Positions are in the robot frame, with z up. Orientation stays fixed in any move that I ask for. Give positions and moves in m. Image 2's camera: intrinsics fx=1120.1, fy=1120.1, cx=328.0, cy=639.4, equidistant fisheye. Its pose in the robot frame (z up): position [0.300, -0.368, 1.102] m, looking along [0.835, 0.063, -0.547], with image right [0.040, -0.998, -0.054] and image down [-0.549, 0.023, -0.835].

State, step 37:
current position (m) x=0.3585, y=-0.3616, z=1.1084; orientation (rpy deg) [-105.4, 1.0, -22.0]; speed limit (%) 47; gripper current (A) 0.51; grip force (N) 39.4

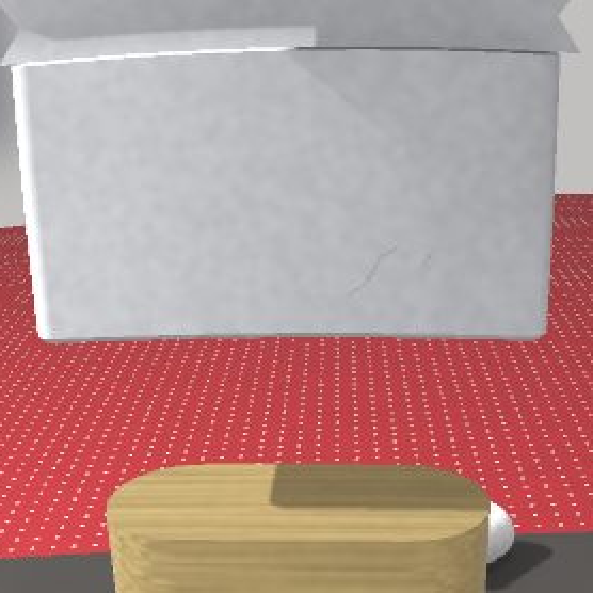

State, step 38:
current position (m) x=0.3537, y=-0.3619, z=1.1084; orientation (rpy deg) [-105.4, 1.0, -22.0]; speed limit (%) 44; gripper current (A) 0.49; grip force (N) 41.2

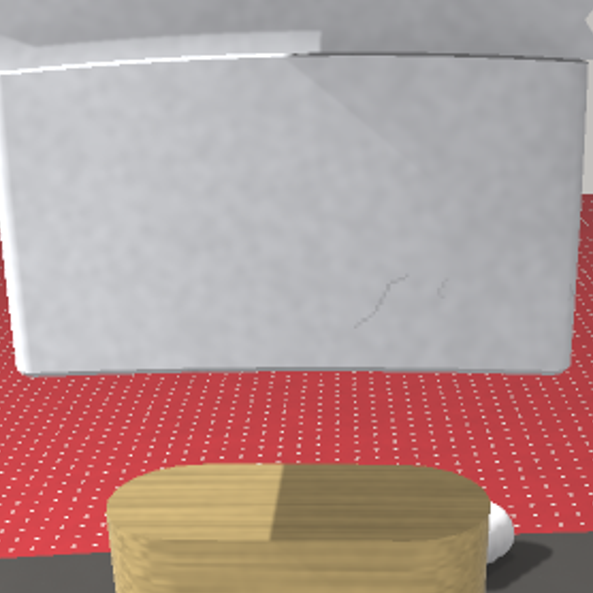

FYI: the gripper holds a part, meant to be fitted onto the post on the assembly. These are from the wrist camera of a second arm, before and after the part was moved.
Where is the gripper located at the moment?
x=0.3537, y=-0.3619, z=1.1084
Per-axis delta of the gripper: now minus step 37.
x=-0.0048, y=-0.0003, z=0.0000
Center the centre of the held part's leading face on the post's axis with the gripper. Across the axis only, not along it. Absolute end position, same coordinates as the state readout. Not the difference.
x=0.3535, y=-0.3616, z=1.1084
